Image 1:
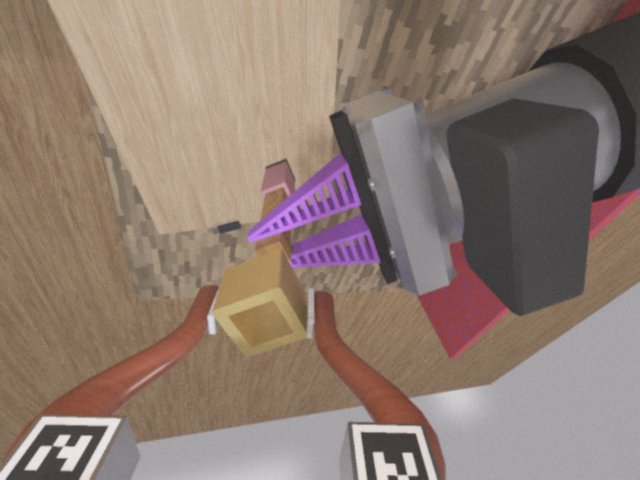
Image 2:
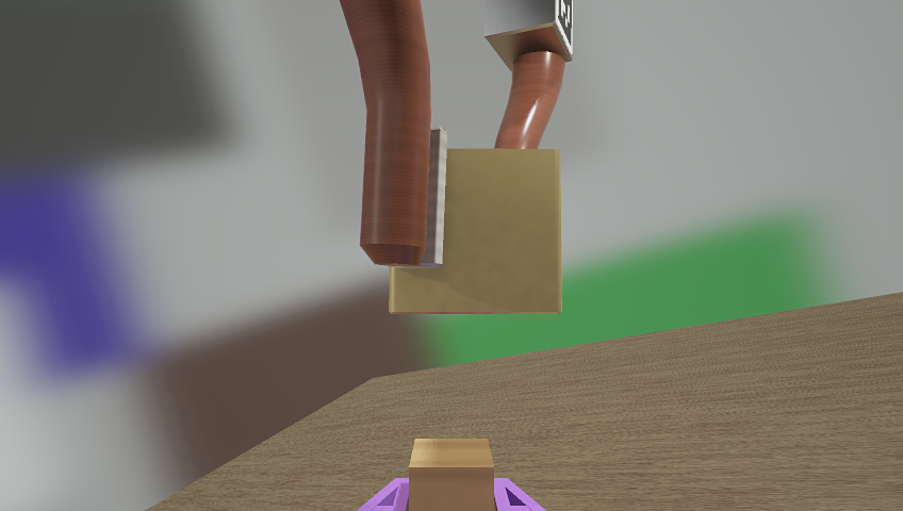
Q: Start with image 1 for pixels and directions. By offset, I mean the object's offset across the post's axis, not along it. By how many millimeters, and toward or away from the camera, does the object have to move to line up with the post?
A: 2.6 mm away from the camera.
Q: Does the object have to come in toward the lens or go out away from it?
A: out
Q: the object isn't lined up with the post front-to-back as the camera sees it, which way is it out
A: forward, toward the camera
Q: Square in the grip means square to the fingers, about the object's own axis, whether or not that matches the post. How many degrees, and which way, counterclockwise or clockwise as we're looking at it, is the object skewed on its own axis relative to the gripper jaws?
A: 26 degrees counterclockwise
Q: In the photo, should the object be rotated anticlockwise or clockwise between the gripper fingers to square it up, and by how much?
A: It should be rotated 26° clockwise between the fingers.
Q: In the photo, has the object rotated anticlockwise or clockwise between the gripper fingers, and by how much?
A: It has rotated 26° anticlockwise between the fingers.
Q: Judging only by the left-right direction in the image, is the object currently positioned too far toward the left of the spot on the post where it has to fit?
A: Yes
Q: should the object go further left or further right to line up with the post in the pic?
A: further right
